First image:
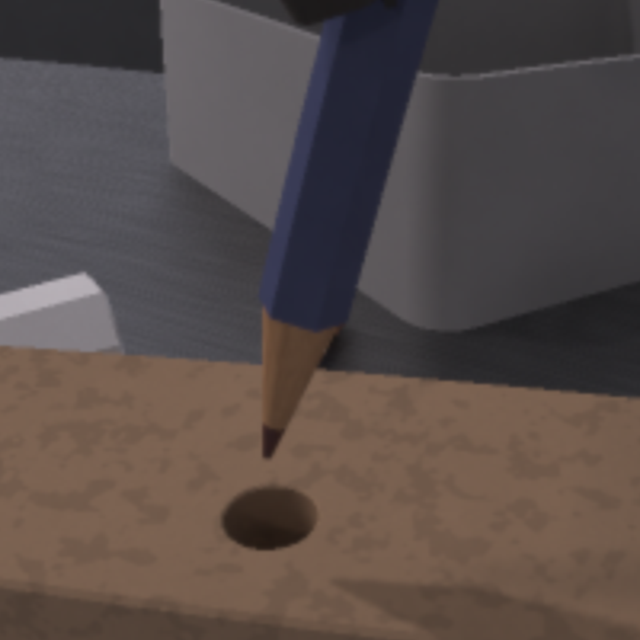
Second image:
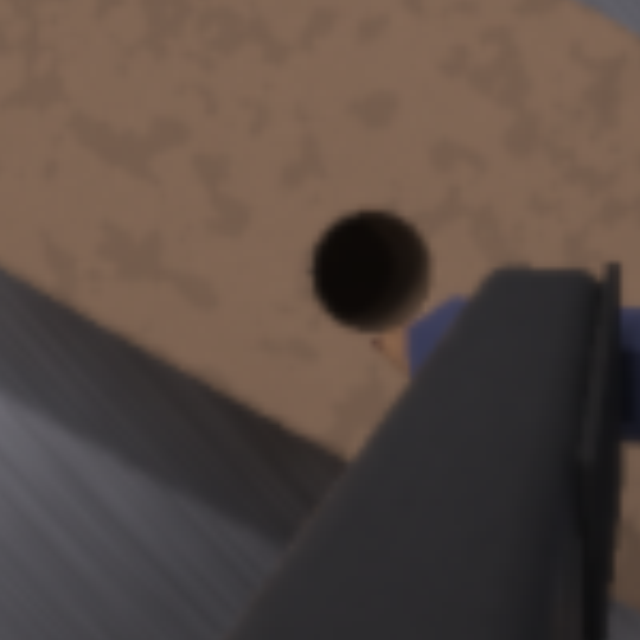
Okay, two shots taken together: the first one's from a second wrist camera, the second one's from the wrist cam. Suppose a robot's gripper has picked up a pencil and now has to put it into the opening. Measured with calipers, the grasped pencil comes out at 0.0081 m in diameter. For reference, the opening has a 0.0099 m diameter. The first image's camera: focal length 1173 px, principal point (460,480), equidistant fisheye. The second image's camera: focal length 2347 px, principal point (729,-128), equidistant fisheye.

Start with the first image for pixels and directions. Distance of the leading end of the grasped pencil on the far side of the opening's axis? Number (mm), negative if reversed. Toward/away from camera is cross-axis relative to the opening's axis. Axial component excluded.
-5.3
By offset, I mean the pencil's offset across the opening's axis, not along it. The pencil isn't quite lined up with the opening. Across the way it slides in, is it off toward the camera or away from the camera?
toward
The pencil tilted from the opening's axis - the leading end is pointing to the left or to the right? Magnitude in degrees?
16° left
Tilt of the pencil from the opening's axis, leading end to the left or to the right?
Left
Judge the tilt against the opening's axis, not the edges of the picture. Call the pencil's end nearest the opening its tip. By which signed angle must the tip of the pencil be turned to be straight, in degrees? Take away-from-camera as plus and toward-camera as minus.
+2°
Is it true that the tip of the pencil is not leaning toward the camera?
No
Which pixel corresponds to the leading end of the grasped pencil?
(267,457)
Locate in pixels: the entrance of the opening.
(270,515)
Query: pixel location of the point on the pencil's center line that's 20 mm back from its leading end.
(313,265)
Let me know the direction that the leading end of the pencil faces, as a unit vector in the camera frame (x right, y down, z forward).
[-0.28, 0.80, 0.53]
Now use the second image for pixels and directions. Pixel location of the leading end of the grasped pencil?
(376,343)
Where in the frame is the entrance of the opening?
(372,272)
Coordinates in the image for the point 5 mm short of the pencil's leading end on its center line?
(400,346)
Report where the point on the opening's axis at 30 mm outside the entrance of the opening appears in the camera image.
(402,277)
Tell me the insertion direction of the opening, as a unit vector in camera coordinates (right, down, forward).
[-0.22, 0.16, 0.96]
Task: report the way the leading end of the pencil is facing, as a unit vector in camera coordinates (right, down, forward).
[-0.48, 0.14, 0.87]
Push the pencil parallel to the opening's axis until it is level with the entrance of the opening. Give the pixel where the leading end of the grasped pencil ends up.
(366,337)
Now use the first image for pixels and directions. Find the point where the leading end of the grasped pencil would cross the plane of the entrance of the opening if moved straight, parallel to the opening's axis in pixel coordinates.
(277,549)
